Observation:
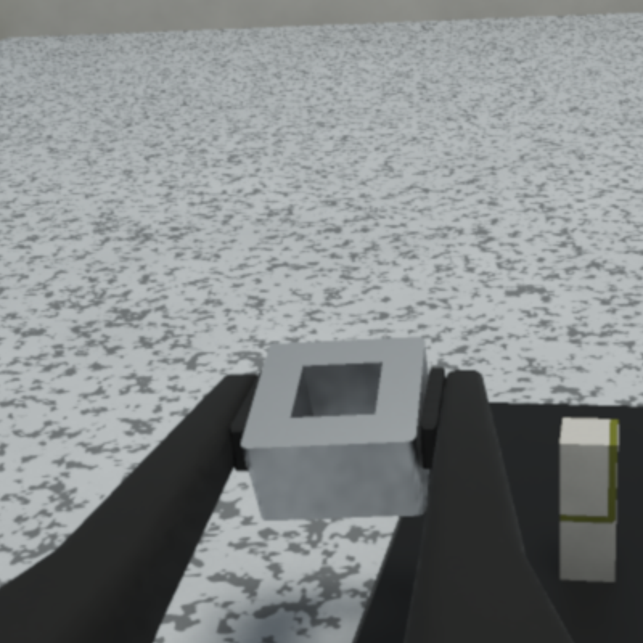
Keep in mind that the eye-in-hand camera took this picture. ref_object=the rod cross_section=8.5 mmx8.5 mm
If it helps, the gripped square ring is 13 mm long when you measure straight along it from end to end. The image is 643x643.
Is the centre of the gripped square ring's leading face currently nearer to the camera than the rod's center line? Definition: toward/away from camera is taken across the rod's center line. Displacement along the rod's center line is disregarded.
yes
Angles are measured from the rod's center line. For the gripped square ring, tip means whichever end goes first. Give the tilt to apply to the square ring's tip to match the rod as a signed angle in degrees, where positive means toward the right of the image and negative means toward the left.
-3°
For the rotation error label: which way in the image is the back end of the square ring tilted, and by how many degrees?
Left, 3°
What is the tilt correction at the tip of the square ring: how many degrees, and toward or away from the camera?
14° toward the camera
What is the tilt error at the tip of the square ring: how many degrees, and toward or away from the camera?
14° away from the camera
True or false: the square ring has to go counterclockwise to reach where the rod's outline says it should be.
False.
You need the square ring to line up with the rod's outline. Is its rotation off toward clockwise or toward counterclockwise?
It's off toward counterclockwise.
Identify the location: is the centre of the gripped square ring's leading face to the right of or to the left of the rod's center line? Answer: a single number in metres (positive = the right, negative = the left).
-0.034
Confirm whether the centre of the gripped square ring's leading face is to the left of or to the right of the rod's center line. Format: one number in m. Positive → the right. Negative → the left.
-0.034
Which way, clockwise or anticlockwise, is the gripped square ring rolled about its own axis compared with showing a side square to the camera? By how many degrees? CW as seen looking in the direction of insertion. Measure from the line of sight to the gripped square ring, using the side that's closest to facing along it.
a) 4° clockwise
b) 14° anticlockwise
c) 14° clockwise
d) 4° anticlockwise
c
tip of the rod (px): (589, 431)
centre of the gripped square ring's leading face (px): (351, 462)
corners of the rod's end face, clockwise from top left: (563, 418), (618, 419), (617, 445), (559, 443)
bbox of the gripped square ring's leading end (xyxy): [259, 408, 434, 523]
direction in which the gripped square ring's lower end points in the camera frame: [0.07, 0.80, 0.60]
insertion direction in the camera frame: [0.03, 0.92, 0.39]
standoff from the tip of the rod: 0.003 m
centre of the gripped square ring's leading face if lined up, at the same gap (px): (589, 412)
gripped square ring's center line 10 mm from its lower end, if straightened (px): (346, 397)
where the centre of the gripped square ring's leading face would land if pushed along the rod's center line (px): (353, 482)
